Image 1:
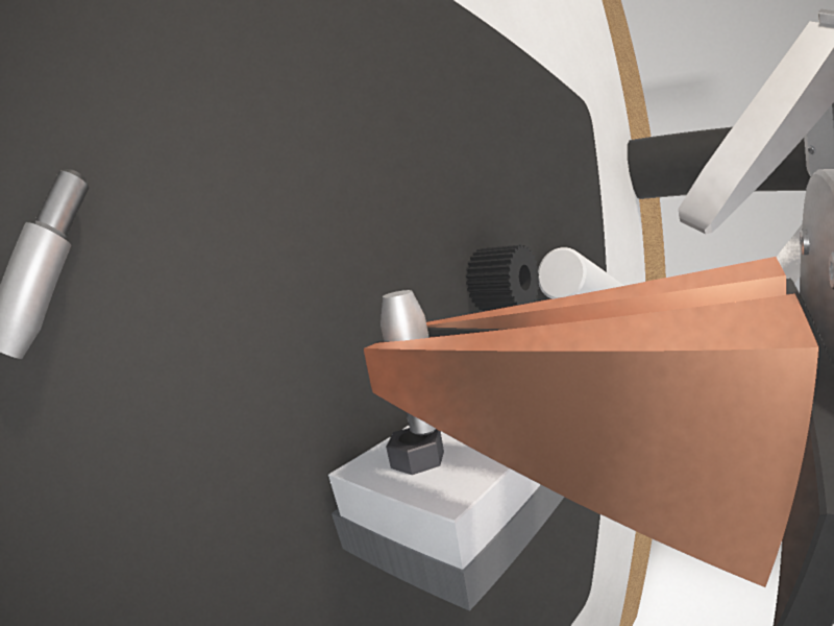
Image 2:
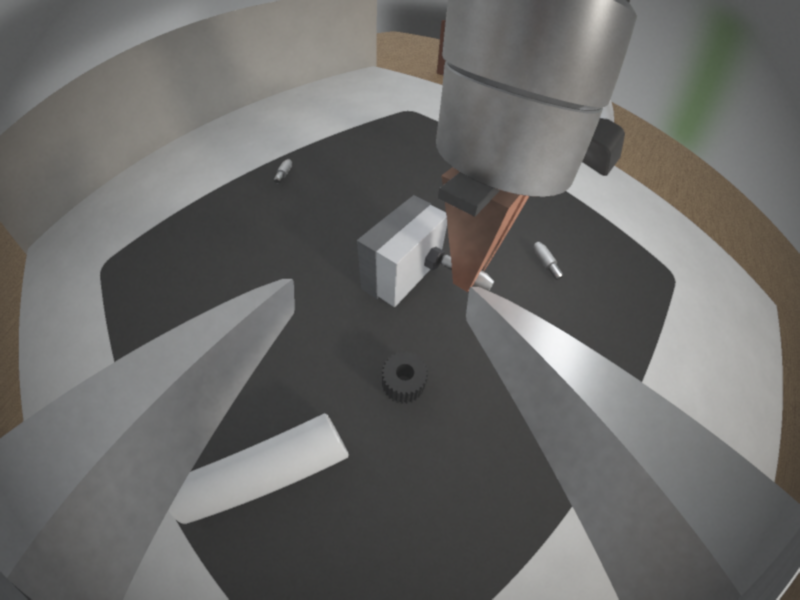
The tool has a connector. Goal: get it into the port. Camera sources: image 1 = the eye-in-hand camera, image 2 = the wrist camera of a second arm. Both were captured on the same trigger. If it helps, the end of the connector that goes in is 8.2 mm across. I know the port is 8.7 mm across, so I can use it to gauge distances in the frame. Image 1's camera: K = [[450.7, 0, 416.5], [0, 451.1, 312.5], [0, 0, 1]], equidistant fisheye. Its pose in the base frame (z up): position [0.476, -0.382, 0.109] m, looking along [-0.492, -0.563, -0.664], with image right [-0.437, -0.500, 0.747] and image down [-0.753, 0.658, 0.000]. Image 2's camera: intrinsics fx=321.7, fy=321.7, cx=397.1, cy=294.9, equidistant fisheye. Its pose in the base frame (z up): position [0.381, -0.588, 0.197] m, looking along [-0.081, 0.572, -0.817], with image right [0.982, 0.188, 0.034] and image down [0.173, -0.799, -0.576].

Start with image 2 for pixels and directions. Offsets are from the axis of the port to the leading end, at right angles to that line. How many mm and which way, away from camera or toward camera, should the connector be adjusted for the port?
4 mm away from the camera.
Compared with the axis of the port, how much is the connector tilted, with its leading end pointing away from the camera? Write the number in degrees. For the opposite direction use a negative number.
-1.0
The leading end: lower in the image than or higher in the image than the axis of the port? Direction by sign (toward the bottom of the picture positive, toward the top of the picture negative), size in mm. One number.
-3
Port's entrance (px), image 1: (413, 436)
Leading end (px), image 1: (424, 430)
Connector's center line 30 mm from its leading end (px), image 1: (404, 329)
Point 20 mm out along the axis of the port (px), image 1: (401, 372)
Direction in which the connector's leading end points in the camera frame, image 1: [0.18, 0.96, 0.21]
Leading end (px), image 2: (442, 259)
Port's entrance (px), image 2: (438, 261)
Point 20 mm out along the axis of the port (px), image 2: (462, 274)
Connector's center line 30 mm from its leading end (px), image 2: (479, 279)
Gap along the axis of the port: 3 mm
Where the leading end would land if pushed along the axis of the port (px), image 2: (439, 257)
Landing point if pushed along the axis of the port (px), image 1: (426, 439)
